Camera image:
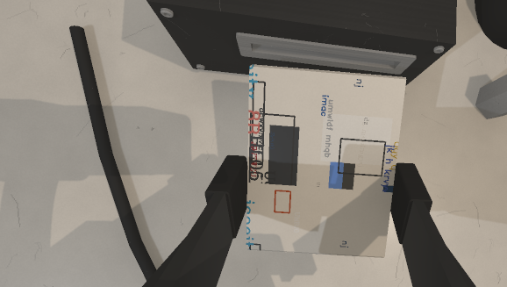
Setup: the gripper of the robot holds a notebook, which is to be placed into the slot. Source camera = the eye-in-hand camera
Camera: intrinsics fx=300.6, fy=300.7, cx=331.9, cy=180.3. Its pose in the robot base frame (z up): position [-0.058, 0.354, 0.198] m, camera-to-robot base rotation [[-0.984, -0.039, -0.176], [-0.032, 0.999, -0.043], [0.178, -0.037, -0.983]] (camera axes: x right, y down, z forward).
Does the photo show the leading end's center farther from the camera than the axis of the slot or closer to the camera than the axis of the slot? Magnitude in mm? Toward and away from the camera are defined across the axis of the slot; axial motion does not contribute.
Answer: 11.6 mm closer
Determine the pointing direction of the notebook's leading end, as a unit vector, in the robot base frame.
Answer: [0.00, -0.97, 0.25]
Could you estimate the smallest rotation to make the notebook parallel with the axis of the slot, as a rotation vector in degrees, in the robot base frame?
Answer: [15, 0, 0]
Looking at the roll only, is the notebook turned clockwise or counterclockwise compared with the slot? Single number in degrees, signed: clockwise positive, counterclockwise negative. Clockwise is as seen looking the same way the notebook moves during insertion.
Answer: -8
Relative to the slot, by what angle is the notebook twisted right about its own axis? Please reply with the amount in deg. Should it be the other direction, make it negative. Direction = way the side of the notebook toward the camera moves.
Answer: -8
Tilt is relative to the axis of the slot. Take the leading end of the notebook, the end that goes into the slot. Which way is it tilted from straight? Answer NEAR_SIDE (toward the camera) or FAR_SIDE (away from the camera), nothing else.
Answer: NEAR_SIDE
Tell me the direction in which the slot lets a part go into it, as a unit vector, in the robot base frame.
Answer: [-0.01, -1.00, 0.00]
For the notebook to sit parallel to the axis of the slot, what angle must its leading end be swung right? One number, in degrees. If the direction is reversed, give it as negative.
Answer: -2
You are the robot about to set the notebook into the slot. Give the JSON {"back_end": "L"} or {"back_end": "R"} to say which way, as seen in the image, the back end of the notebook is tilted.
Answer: {"back_end": "L"}
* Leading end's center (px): (328, 71)
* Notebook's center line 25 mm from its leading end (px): (325, 124)
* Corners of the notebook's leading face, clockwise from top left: (251, 64), (405, 77), (402, 78), (253, 65)
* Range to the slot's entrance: 16.9 cm
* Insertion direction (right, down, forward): [0.04, -1.00, 0.04]
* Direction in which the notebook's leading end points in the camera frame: [0.08, -0.98, -0.21]
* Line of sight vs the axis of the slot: 65°
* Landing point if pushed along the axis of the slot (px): (329, 46)
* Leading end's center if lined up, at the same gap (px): (326, 80)
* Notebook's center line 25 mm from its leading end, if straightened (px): (326, 123)
